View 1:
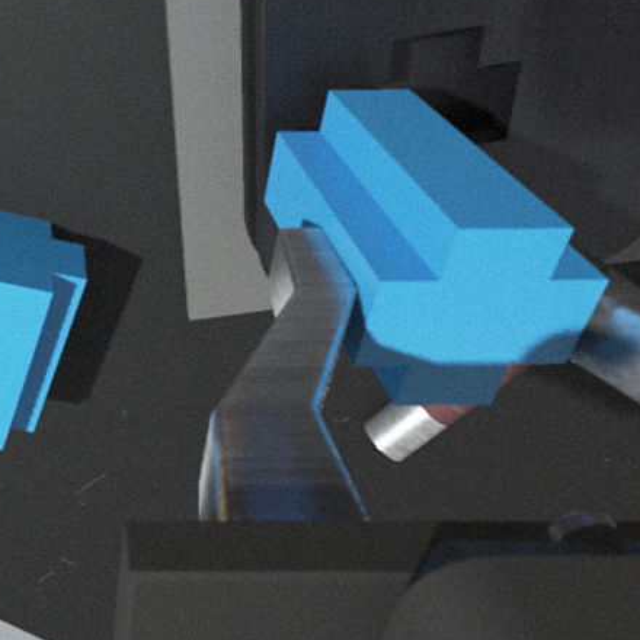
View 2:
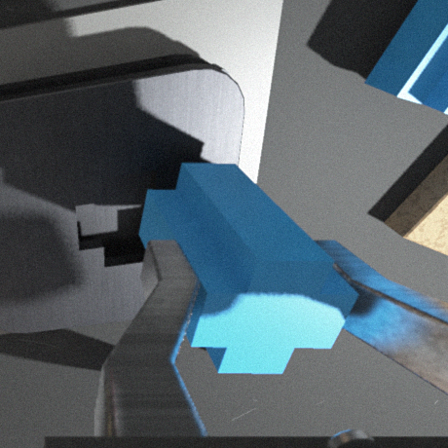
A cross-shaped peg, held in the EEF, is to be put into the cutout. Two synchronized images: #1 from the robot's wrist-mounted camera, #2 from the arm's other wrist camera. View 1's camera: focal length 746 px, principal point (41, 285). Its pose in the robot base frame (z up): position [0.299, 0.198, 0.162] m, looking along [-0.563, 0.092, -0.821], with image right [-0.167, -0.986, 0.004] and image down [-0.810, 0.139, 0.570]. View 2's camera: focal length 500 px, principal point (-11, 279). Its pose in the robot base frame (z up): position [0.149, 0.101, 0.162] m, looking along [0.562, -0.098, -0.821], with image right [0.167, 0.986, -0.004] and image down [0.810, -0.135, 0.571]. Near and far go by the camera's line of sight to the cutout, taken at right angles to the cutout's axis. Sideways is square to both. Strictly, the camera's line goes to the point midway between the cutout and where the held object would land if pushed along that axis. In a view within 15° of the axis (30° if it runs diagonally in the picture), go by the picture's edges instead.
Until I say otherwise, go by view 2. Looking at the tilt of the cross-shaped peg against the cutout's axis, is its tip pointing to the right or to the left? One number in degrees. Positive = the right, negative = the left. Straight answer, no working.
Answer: +1
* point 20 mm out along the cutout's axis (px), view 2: (144, 255)
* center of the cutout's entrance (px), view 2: (128, 221)
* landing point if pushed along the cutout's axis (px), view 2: (186, 200)
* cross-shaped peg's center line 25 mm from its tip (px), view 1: (402, 232)
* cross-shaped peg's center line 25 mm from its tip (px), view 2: (227, 258)
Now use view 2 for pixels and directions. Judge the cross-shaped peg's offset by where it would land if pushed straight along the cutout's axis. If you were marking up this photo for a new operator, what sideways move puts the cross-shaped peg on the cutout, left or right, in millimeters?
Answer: Left, 18 mm
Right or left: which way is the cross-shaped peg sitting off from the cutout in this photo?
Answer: right
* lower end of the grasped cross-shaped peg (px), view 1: (349, 166)
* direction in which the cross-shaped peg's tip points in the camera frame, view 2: [0.01, -0.57, 0.82]
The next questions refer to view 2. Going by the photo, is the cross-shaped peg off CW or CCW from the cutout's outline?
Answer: It's off 10° CW.
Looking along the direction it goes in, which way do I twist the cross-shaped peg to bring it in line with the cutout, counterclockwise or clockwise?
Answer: Twist it 10° counterclockwise.
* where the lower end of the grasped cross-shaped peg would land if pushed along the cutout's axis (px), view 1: (335, 149)
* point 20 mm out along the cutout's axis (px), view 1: (477, 158)
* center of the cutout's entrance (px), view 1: (428, 114)
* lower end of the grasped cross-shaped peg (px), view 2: (195, 212)
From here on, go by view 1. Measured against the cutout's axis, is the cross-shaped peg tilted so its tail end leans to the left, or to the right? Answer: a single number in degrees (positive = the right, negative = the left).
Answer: 0
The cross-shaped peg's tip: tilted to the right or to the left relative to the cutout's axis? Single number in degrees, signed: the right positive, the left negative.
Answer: 0
